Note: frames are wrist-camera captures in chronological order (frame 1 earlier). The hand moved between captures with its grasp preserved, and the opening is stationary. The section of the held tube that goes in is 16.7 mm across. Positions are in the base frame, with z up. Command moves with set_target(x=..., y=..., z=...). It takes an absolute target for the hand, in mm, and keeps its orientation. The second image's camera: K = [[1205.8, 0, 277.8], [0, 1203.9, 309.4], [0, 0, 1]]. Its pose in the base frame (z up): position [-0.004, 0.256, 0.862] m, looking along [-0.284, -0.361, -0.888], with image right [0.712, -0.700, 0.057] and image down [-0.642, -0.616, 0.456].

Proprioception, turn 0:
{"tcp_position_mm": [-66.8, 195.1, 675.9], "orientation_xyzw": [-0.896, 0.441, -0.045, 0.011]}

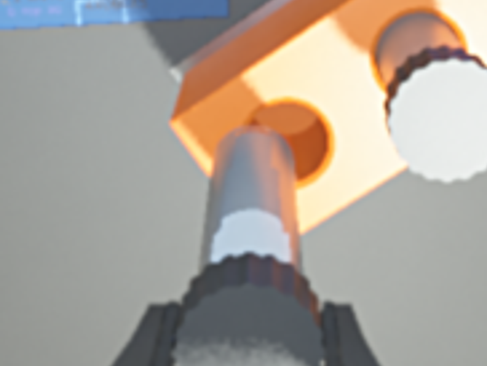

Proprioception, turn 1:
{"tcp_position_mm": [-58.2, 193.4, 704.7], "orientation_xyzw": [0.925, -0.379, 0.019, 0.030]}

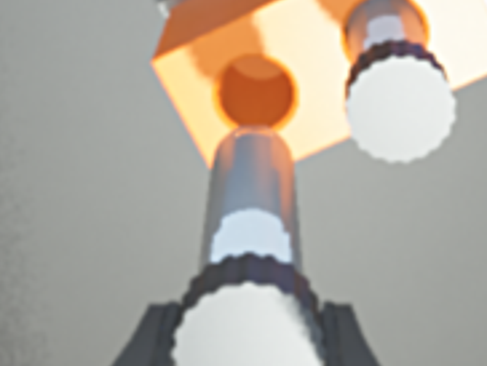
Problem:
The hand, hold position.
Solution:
set_target(x=-58.2, y=193.4, z=704.7)
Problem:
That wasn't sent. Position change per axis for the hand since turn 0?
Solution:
[8.6, -1.7, 28.8]
